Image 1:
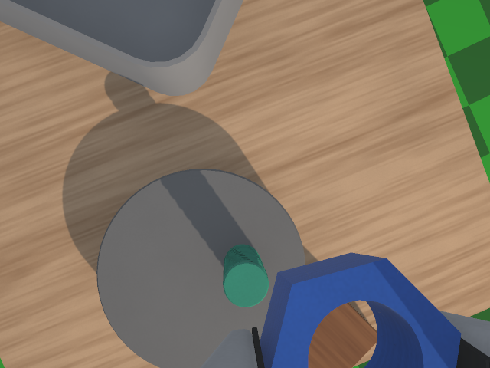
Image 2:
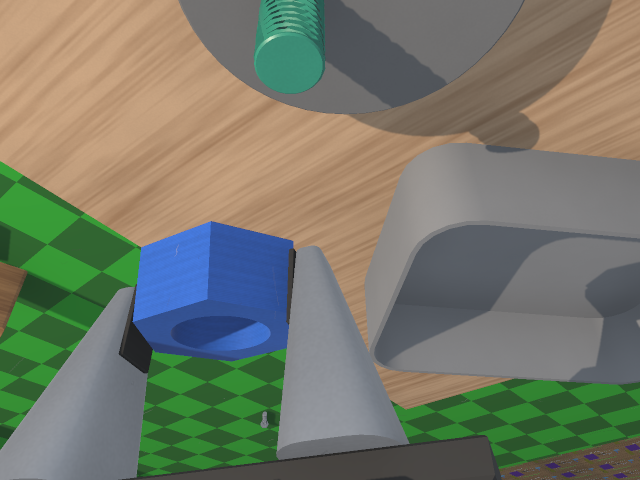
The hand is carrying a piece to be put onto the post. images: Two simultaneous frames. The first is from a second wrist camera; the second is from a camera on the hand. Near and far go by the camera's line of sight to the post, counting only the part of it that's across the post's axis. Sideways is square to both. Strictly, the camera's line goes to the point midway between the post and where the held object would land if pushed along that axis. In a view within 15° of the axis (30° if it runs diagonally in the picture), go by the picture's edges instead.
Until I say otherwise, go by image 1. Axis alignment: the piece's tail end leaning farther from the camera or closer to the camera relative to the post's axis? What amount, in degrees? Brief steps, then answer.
Leading end at (333, 331)
10 mm back along its center line: (350, 347)
If it were straight, that would be at (350, 356)
The difference has a component of 8.1 px closer to the camera
At about 4.91 px/mm, that's 8.1 / 4.91 = 1.6 mm
Its tail end leans asin(1.6 / 10) = 9° that way, so its leading end points farther from the camera
=> 9 deg closer
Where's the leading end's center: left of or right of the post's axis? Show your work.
Leading end at (333, 331), post at (246, 285)
Gap along the axis ≈ 56.9 mm
Pushed straight on, it lands at (286, 262)
Its miss has a component of 45.7 px right
Scale that way ≈ 2.39 px/mm
Offset = 45.7 / 2.39 = 19.1 mm
=> right
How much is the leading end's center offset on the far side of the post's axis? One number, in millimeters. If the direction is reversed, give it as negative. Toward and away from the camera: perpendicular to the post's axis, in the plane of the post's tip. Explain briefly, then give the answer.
Image 1: leading end at (333, 331), post at (246, 285)
Image 2: leading end at (223, 263), post at (289, 65)
Let g be the gap along the axis, d the offset away from image 1's camera, and s the offset to the right in image 1
s ≈ 19.1 mm
In image 1 it looks 13.4 mm out along the axis: 0.34 g + 0.92 d - 0.2 s = 13.4
In image 2 it looks 43.6 mm out along the axis: 0.55 g - 0.62 d + 0.56 s = 43.6
Solving: g = 57.1 mm, d = -2.4 mm
=> -2.4
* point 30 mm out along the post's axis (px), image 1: (251, 318)
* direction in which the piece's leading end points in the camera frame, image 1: [-0.05, 0.16, 0.99]
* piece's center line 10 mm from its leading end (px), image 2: (222, 303)
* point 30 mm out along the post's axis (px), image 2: (285, 138)
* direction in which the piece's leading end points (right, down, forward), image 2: [-0.05, -0.87, 0.50]
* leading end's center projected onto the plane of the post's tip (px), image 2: (243, 106)
